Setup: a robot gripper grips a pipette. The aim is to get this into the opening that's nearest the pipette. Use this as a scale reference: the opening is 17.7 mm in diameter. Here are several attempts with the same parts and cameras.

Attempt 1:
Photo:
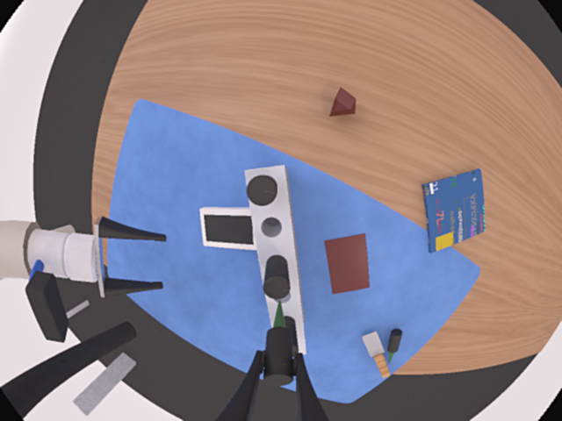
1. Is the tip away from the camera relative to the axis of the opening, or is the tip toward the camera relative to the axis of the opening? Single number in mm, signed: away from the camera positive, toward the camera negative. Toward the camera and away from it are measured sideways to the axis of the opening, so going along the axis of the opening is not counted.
0.9
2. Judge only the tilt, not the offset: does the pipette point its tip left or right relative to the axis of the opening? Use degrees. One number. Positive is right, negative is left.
1

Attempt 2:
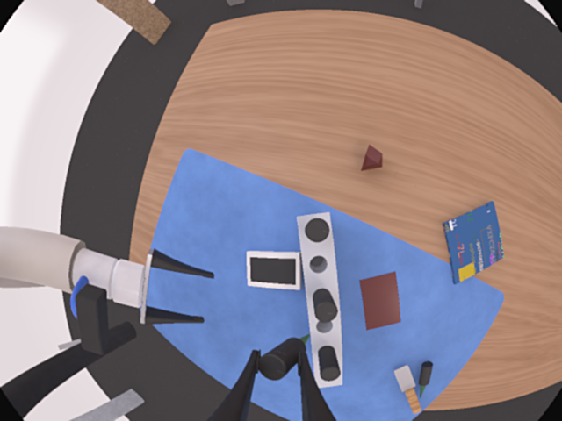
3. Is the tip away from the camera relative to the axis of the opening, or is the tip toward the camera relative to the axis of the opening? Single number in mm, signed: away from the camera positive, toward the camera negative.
-2.9
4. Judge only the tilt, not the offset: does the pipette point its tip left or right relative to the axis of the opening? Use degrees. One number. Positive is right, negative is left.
16

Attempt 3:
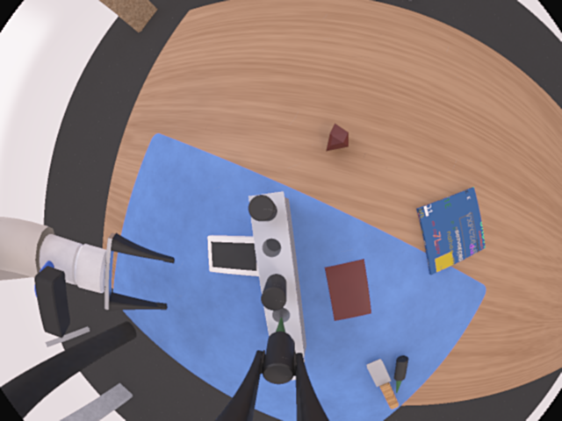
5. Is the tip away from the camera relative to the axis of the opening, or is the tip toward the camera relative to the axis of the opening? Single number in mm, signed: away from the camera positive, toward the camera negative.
1.6
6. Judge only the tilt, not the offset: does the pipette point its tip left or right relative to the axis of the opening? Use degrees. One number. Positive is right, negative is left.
0

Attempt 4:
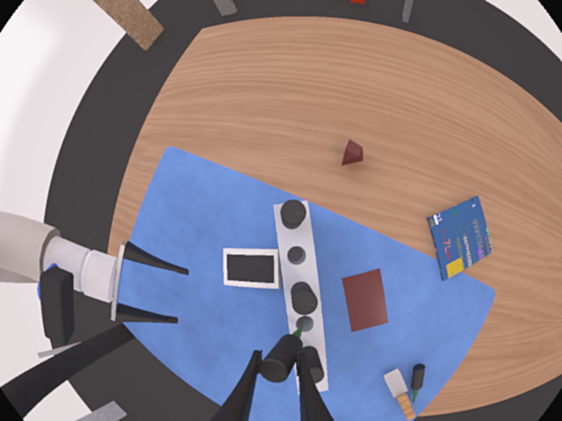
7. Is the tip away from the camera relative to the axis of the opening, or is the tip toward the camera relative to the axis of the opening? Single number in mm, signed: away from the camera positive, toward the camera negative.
1.4
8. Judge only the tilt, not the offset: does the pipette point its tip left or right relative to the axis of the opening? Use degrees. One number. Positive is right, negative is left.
16

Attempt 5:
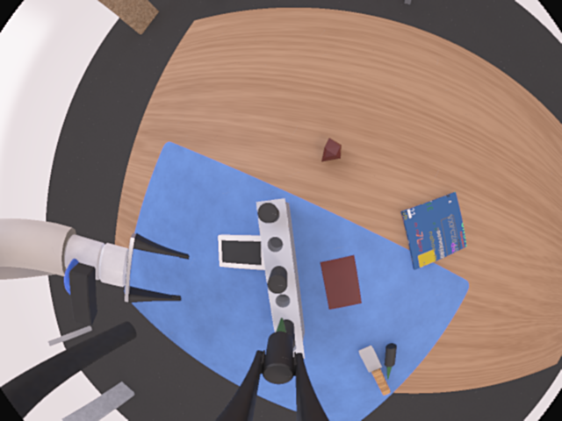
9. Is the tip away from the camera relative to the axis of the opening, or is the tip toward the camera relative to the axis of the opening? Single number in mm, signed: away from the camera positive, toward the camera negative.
0.0
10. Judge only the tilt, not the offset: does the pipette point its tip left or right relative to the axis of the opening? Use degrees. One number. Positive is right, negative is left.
0

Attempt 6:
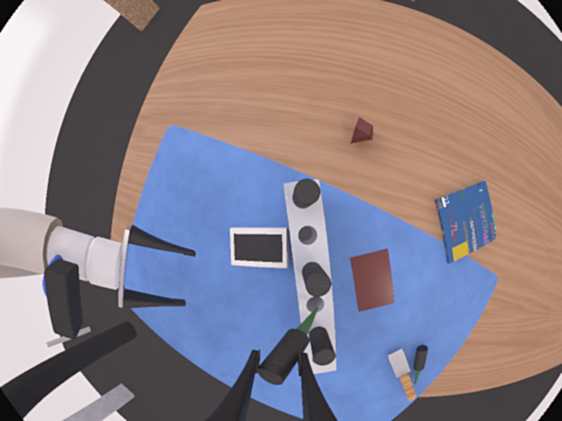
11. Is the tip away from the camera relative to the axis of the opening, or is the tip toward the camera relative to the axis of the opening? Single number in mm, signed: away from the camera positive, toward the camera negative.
-2.0
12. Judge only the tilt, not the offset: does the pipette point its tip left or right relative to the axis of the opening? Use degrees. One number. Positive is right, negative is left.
31

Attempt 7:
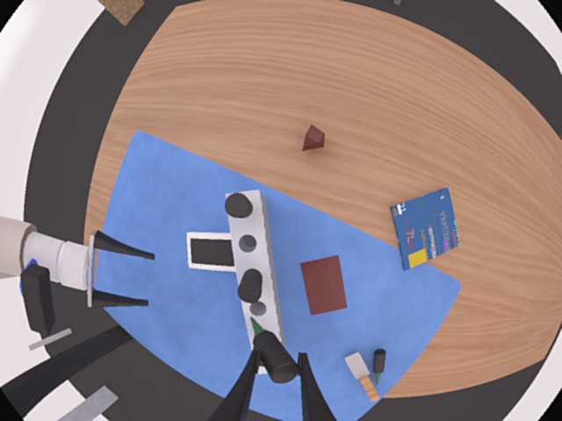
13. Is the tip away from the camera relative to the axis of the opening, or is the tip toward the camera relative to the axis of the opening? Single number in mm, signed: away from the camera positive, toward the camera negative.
2.6
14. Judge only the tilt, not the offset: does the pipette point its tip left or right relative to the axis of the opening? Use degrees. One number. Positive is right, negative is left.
-18
